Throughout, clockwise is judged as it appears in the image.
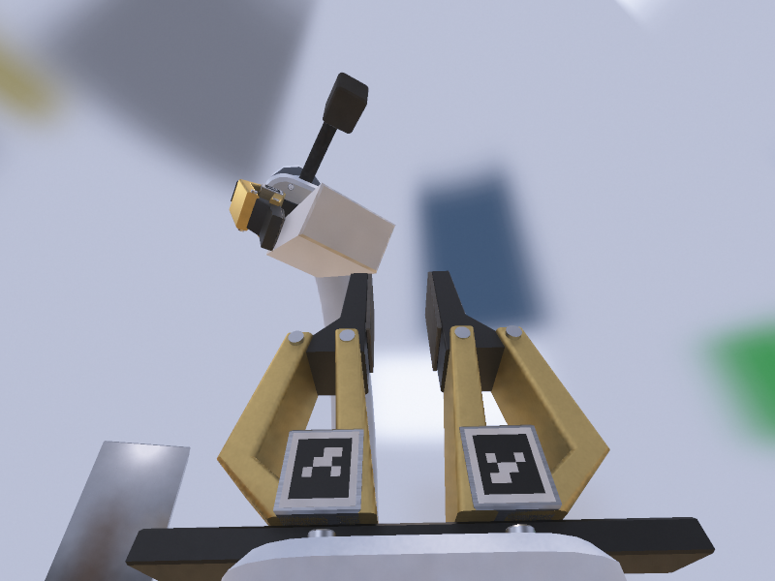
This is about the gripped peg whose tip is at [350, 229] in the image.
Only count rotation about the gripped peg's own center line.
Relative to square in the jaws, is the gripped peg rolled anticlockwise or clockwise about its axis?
clockwise

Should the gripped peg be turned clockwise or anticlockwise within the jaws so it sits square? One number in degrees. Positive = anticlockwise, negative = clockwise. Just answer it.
7
